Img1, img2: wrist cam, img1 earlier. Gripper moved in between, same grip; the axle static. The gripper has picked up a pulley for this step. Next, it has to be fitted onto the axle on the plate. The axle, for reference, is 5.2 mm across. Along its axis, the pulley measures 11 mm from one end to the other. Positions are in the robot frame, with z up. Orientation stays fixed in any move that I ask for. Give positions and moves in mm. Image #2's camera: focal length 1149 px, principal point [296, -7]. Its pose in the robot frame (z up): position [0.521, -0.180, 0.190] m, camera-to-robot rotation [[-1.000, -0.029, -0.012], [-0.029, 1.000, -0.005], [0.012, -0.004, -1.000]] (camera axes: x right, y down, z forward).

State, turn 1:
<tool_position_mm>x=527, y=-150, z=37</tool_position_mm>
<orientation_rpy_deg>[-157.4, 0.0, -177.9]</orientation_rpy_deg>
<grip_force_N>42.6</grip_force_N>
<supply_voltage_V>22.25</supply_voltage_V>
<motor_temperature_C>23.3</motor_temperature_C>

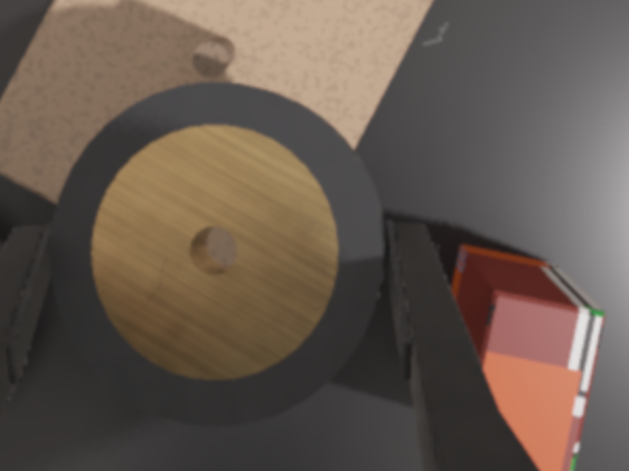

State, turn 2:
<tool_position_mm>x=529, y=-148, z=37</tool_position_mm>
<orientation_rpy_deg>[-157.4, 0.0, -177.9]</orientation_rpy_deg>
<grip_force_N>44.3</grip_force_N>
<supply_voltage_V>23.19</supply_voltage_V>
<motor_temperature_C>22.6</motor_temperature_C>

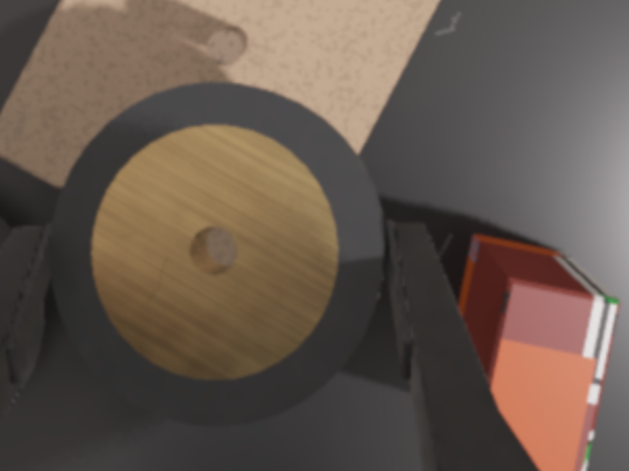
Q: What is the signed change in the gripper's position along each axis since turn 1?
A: x=2, y=2, z=0
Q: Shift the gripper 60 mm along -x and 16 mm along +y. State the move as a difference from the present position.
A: x=-60, y=16, z=0
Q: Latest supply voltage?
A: 23.19 V
